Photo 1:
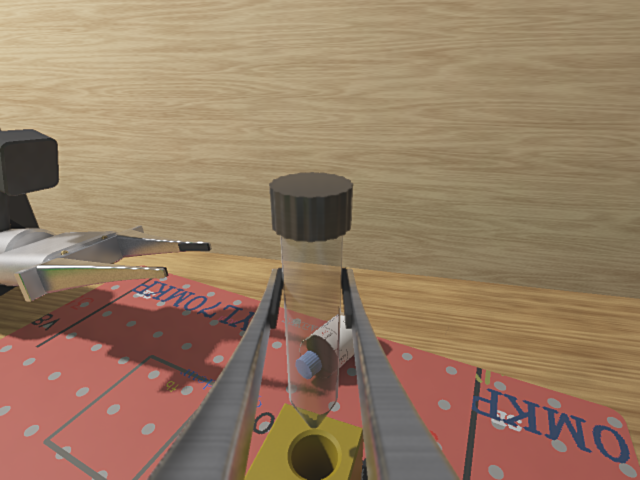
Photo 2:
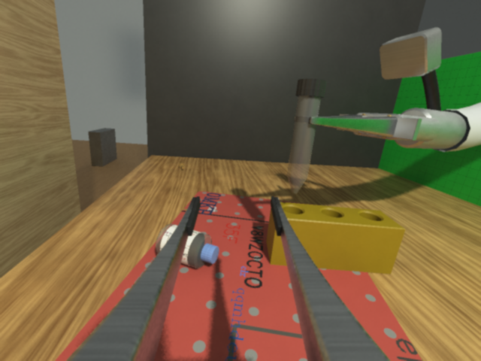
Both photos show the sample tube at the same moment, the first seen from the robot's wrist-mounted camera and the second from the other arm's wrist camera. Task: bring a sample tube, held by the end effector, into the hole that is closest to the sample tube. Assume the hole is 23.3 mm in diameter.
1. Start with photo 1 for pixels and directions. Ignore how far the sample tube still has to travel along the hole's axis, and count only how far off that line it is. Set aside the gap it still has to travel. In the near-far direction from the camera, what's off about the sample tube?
It's too far from the camera.
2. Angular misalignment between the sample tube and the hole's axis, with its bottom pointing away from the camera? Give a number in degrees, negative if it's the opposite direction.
0
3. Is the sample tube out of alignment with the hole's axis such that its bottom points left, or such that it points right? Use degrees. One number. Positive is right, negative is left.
-1
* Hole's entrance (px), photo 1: (314, 453)
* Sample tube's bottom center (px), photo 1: (313, 423)
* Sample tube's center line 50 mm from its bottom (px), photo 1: (313, 341)
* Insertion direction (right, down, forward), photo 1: [0.01, 0.90, 0.44]
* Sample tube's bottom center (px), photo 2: (294, 192)
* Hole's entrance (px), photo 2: (293, 209)
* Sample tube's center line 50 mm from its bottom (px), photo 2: (301, 148)
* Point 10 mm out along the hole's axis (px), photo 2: (294, 201)
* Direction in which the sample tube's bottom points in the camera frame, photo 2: [-0.08, 0.96, 0.28]
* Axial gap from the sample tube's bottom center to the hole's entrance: 20.3 mm
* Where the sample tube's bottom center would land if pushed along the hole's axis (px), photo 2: (291, 209)
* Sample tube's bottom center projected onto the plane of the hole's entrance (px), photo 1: (314, 450)
